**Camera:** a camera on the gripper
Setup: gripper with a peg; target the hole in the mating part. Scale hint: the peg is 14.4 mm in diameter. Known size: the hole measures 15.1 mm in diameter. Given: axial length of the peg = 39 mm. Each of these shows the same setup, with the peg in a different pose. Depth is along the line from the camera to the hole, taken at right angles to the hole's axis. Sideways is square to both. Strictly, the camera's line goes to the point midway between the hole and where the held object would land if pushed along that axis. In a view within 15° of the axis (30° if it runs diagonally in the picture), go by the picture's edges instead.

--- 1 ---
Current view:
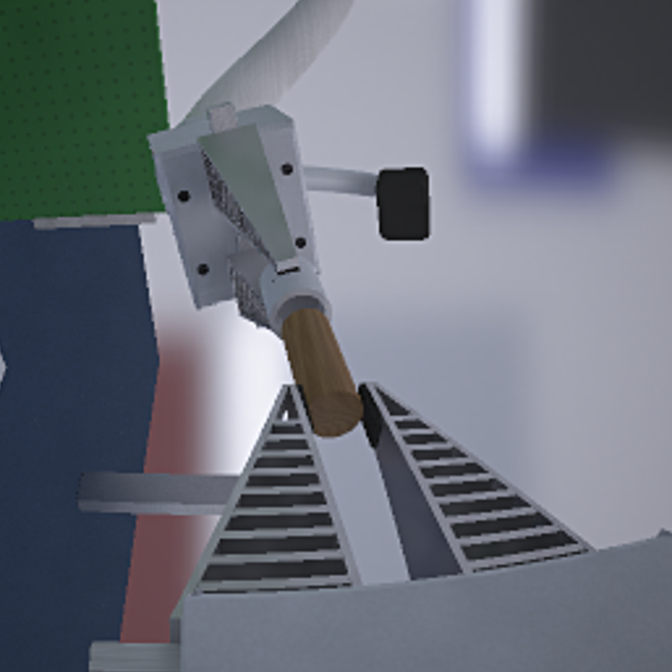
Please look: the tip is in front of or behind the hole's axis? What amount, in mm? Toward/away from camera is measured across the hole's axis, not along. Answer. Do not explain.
0.0 mm
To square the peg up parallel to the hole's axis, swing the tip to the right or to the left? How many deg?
0.0 degrees
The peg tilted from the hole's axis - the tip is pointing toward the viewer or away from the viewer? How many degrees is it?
0.0 degrees
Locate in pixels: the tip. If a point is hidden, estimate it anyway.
[305, 329]
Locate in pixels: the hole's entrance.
[301, 317]
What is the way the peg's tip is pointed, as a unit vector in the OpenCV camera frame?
[-0.01, -0.50, 0.87]

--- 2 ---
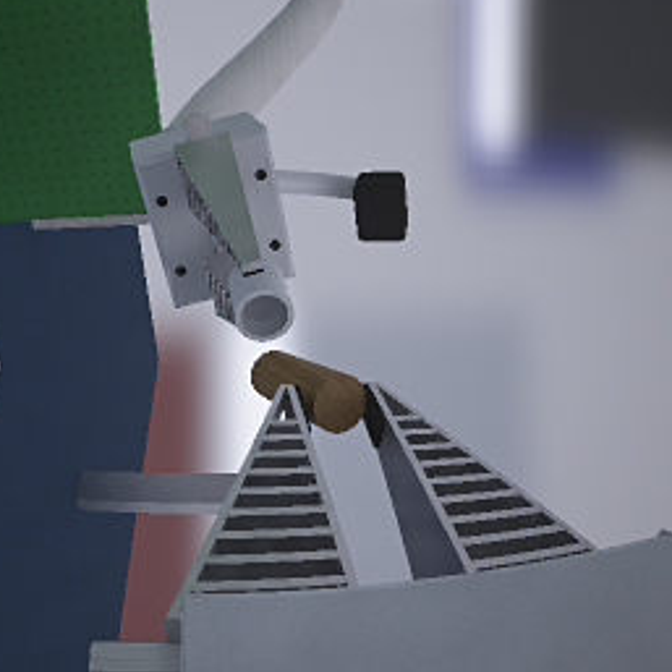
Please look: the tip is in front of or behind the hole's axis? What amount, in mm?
6.5 mm behind
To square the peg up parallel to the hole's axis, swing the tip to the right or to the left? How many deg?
21.2 degrees right
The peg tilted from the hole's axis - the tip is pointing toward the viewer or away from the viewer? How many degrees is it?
19.5 degrees away
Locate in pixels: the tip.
[273, 374]
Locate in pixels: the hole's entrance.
[264, 316]
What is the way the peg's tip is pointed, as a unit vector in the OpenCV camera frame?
[-0.28, -0.09, 0.96]

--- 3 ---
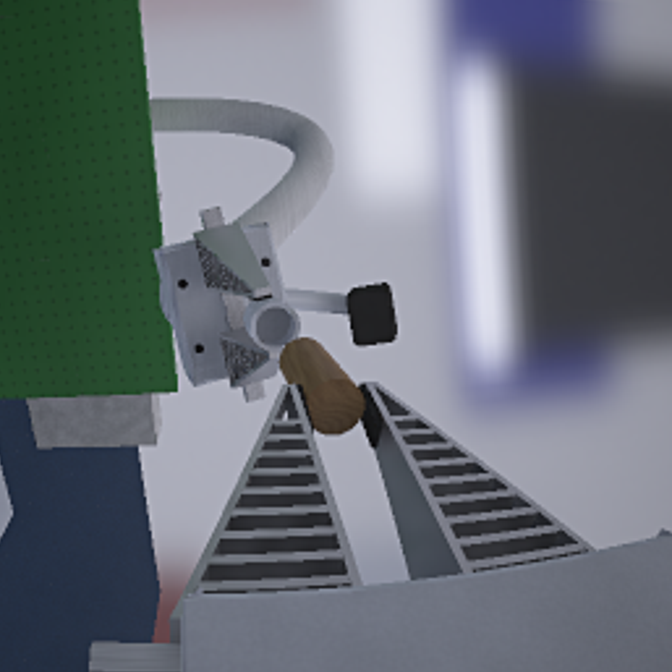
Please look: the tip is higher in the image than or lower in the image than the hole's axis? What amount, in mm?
1.8 mm lower
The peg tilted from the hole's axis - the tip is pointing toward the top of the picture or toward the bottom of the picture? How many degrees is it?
4.3 degrees up
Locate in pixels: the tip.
[303, 361]
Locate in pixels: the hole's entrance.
[275, 327]
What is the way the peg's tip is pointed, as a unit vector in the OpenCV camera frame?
[-0.02, -0.21, 0.98]

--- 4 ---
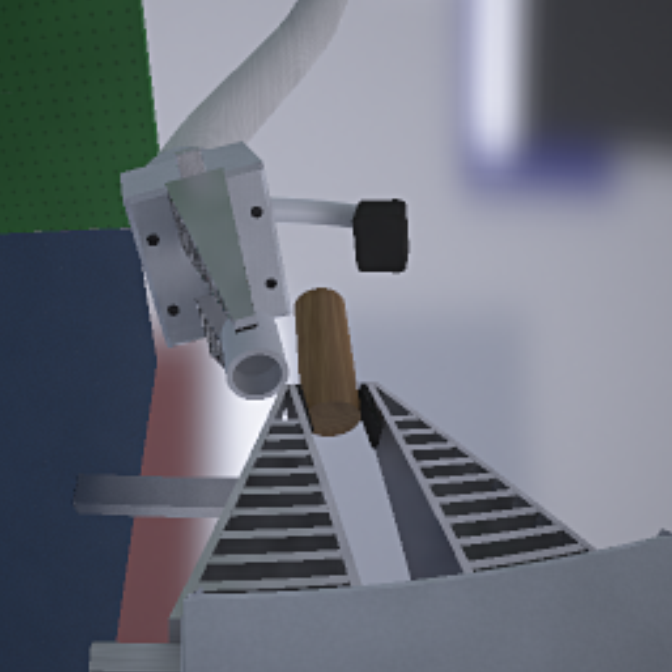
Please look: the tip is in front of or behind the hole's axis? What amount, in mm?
18.6 mm in front
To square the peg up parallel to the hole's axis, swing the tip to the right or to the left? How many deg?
9.4 degrees left
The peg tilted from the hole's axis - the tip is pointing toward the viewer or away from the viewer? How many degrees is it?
12.2 degrees toward
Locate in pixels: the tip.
[319, 306]
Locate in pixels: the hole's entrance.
[257, 375]
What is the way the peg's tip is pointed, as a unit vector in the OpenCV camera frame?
[0.07, -0.70, 0.71]

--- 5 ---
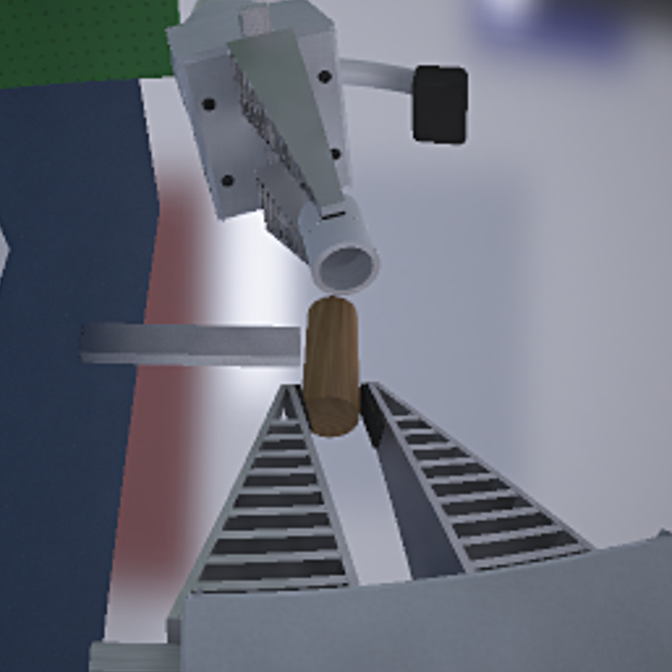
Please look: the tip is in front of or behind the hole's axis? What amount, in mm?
14.1 mm behind
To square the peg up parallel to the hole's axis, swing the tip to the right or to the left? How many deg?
9.2 degrees left
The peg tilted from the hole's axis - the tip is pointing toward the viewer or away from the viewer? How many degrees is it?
9.2 degrees away
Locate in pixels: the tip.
[332, 316]
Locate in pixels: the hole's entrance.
[346, 269]
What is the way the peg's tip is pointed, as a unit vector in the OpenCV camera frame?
[0.19, -0.62, 0.76]

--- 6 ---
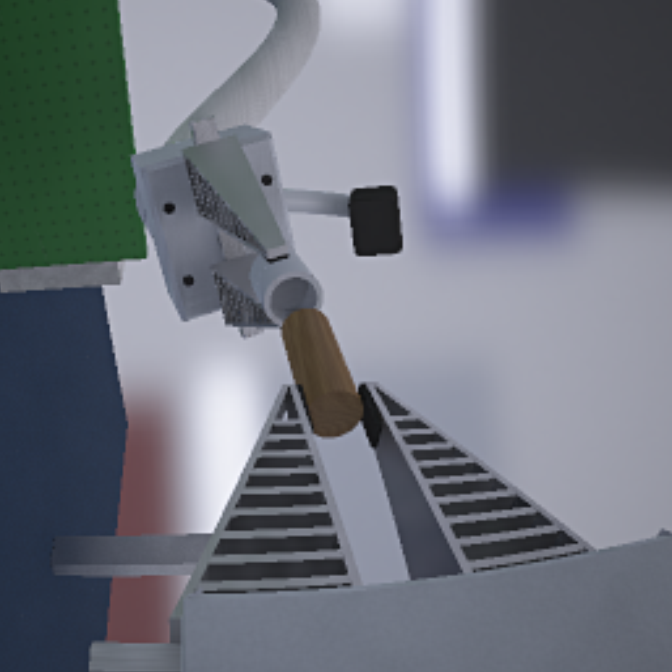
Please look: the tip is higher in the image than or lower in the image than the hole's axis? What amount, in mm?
2.5 mm lower
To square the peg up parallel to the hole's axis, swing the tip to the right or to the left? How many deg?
3.8 degrees left
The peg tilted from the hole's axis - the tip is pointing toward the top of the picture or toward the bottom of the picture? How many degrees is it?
5.9 degrees up
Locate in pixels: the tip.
[305, 329]
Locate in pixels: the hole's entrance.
[293, 300]
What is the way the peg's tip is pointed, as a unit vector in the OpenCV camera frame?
[-0.01, -0.50, 0.87]

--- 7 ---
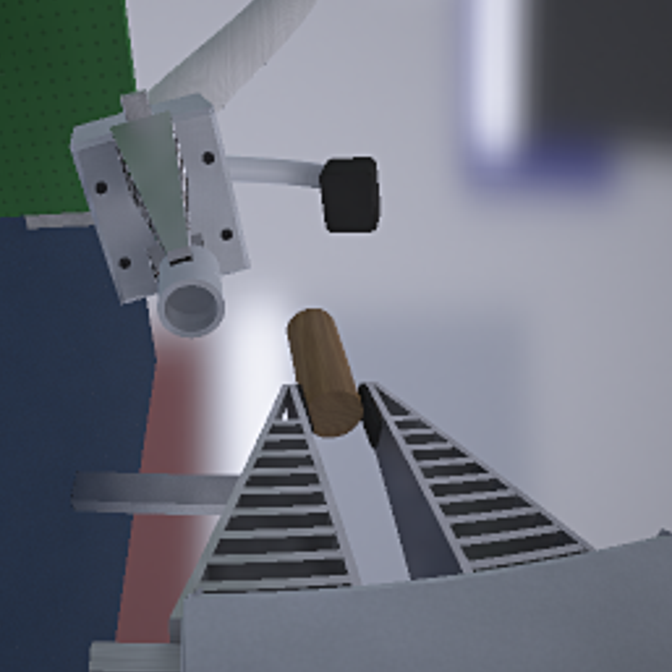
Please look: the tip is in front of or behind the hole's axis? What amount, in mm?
13.6 mm behind
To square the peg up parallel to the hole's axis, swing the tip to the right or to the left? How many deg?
2.6 degrees left
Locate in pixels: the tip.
[311, 329]
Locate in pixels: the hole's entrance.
[191, 309]
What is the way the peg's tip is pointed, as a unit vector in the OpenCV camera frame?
[0.03, -0.50, 0.87]

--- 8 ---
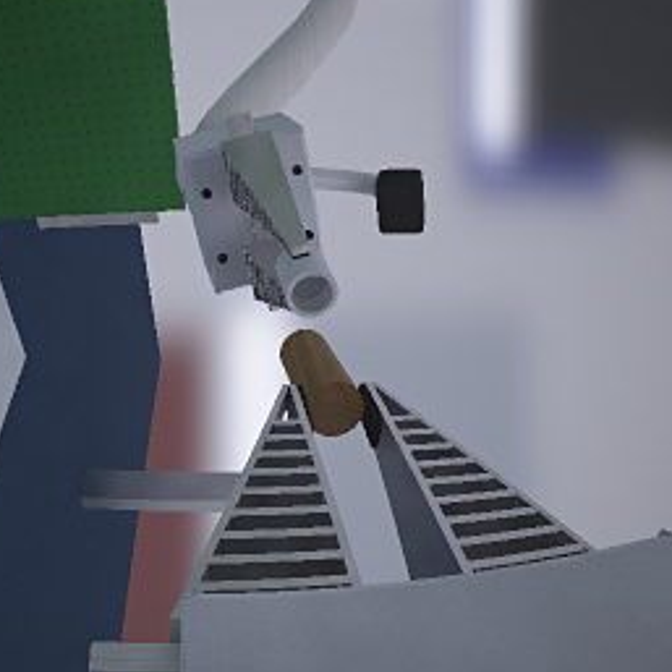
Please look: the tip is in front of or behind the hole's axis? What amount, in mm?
7.0 mm in front
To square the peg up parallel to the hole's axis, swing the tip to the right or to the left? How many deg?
4.9 degrees right
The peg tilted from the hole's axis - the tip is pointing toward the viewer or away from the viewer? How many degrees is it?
11.9 degrees away
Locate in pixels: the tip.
[303, 352]
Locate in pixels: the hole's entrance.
[312, 294]
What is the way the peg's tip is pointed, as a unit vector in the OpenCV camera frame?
[-0.01, -0.29, 0.96]
